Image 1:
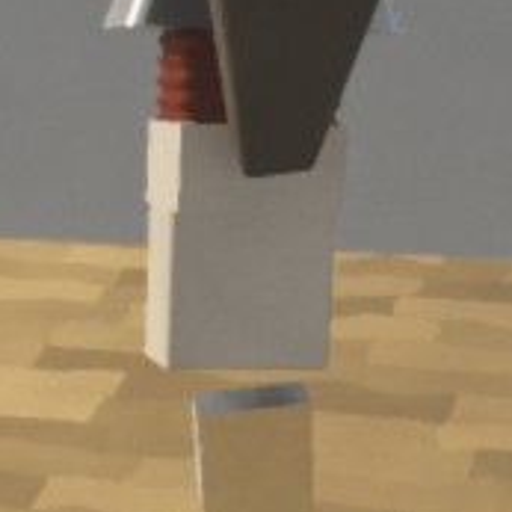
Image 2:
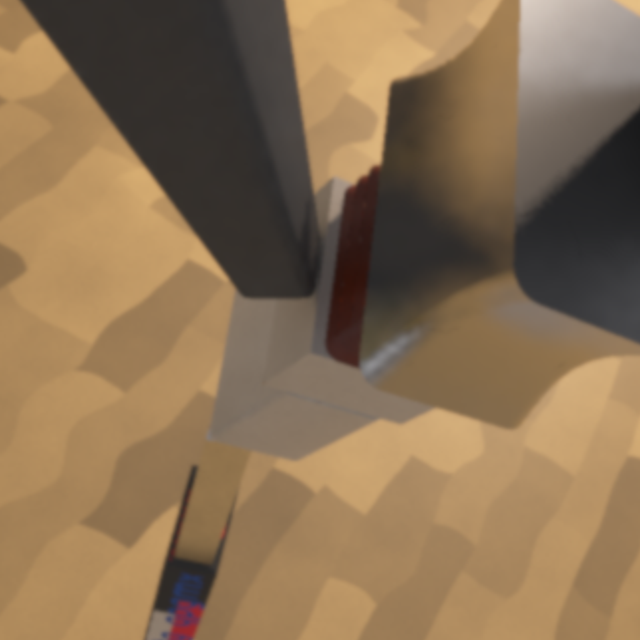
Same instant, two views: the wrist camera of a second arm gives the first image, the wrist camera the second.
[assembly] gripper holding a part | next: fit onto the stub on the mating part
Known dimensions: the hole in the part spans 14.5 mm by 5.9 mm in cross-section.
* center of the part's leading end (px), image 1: (235, 362)
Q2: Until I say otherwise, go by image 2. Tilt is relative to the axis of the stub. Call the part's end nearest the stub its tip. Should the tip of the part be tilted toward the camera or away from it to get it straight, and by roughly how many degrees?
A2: Toward the camera, 7°
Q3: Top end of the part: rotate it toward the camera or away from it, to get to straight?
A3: Away
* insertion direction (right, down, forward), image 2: [-0.33, 0.59, 0.74]
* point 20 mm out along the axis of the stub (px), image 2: (270, 304)
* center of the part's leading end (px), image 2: (266, 372)
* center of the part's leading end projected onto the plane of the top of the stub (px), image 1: (236, 391)
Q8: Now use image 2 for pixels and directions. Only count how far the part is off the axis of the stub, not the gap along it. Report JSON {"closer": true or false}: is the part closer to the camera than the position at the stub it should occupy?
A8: {"closer": false}
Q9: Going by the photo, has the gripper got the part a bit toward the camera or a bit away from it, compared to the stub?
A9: A bit away from the camera, 2 mm.
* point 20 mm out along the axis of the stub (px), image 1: (244, 252)
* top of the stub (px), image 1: (250, 398)
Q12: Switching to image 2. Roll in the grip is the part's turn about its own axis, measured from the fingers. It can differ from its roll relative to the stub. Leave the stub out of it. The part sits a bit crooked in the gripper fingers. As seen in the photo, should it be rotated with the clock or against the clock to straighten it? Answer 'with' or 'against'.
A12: against
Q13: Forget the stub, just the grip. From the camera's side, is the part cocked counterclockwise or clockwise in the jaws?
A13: clockwise
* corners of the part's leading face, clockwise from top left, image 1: (144, 354), (300, 354), (330, 369), (165, 370)
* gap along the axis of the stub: 4 mm
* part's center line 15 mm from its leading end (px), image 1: (240, 241)
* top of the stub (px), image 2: (242, 395)
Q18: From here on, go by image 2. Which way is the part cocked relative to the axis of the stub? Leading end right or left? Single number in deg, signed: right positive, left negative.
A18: -19
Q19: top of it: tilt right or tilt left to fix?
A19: left
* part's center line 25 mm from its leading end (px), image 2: (372, 301)
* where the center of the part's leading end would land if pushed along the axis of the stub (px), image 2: (261, 389)
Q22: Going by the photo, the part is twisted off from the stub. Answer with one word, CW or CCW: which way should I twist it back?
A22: CW
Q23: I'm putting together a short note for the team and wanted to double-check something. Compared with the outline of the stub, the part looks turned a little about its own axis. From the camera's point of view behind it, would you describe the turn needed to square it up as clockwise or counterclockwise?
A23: Clockwise
